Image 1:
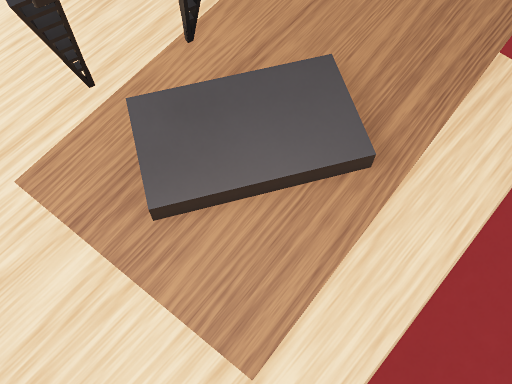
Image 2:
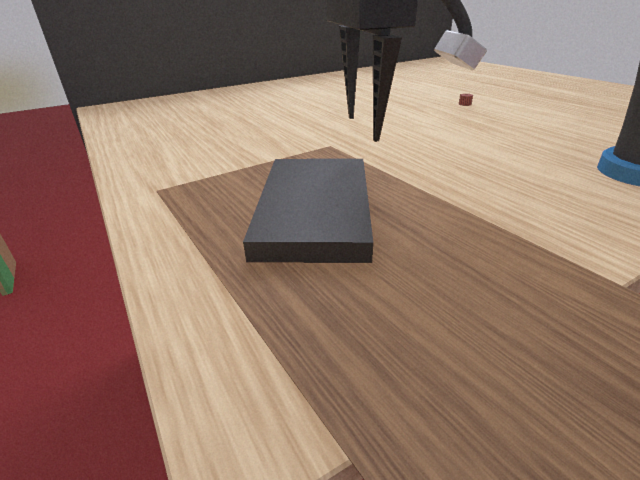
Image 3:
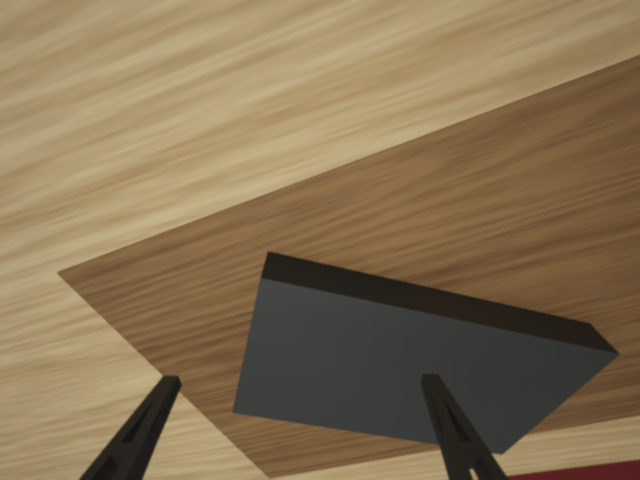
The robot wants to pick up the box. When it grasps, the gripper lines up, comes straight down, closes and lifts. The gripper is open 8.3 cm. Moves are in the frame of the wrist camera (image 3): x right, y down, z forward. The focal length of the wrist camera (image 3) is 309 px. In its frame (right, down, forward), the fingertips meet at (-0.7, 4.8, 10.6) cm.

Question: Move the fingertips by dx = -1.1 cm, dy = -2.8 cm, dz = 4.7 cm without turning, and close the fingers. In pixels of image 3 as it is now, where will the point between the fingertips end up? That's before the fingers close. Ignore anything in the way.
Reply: (283, 280)

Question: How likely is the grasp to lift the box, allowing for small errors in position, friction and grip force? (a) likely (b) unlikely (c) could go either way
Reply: b
